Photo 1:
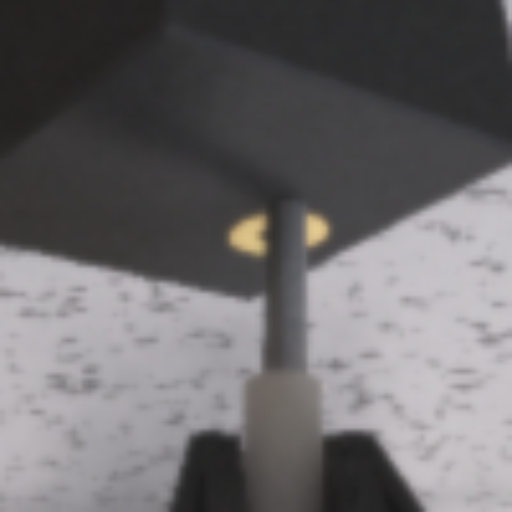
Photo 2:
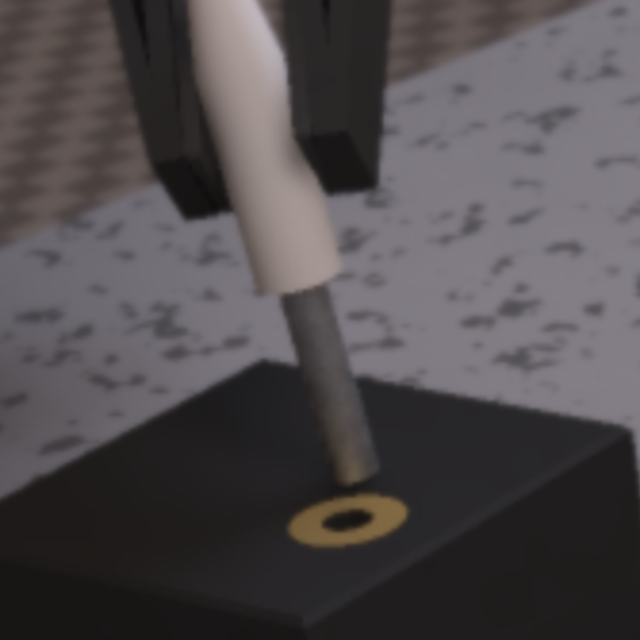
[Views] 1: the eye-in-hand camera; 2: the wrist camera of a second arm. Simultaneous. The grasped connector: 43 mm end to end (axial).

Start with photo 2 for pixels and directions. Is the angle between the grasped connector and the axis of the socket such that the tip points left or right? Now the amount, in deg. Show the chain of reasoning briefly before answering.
Tip at [357, 480]
30 mm back along its center line: [258, 136]
If it were straight, that would be at [298, 131]
The difference has a component of 40.3 px left
At about 12.69 px/mm, that's 40.3 / 12.69 = 3.2 mm
Its rear end leans asin(3.2 / 30) = 6° that way, so its tip points right
Answer: right, 6°
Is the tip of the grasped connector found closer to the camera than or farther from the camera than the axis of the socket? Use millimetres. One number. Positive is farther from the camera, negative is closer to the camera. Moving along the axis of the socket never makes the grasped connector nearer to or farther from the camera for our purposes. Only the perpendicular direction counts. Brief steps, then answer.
Photo 2: tip at [357, 480], socket at [348, 521]
Photo 1: tip at [286, 203], socket at [278, 233]
Let g be the gap along the axis, d the offset away from photo 2's camera, and s the offset to the right in photo 2
s ≈ 1.3 mm
In photo 2 it looks 3.2 mm out along the axis: 0.92 g + 0.39 d = 3.2
In photo 1 it looks -2.7 mm out along the axis: 0.92 g - 0.4 d - 0.02 s = -2.7
Solving: g = 0.3 mm, d = 7.4 mm
Answer: +7.4
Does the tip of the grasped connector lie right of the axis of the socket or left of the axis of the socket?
right
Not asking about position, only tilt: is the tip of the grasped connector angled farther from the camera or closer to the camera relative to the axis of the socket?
closer
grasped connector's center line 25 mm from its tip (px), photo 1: [282, 459]
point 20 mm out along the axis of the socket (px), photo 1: [298, 428]
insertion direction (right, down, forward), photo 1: [-0.06, -0.95, 0.32]
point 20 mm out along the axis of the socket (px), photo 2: [308, 287]
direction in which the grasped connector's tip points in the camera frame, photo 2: [0.23, 0.90, 0.38]
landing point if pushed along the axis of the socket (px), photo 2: [358, 483]
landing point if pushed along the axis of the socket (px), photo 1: [286, 200]
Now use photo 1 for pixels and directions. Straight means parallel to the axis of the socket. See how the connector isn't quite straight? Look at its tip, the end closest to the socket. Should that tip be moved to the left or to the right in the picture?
Left
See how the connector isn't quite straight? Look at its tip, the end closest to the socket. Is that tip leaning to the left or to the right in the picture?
Right
